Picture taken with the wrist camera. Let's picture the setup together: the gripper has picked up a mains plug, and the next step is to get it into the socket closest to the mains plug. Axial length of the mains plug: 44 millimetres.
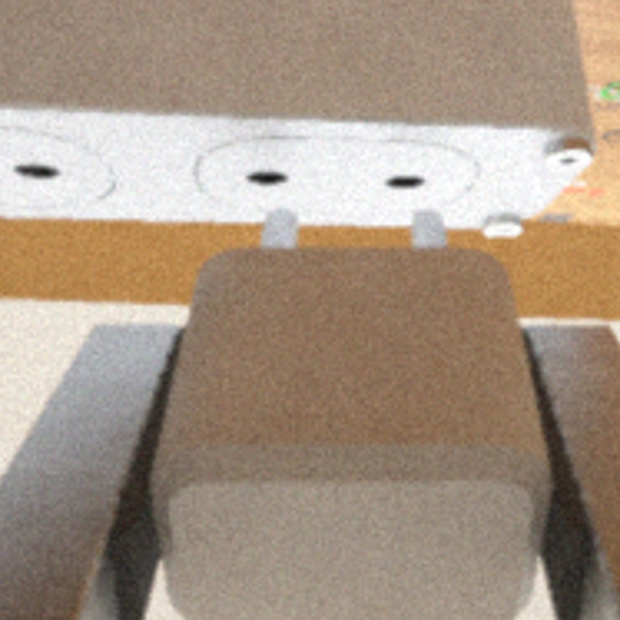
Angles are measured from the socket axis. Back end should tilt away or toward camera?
away

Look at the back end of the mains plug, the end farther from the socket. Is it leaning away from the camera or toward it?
Toward it

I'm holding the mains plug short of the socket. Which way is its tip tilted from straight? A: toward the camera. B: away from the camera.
B

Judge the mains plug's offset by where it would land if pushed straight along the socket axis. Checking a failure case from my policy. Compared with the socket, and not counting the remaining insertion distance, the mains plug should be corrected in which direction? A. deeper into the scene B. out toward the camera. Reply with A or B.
A

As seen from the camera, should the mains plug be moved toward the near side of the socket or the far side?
far

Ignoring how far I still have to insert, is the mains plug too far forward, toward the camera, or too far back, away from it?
It's too far forward.

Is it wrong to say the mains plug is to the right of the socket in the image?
No

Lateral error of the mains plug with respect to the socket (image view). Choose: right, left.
Right

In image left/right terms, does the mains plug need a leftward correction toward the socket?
Yes

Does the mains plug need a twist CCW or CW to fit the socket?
It needs a 6° twist CW.

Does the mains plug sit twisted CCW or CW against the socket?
It sits twisted 6° CCW.
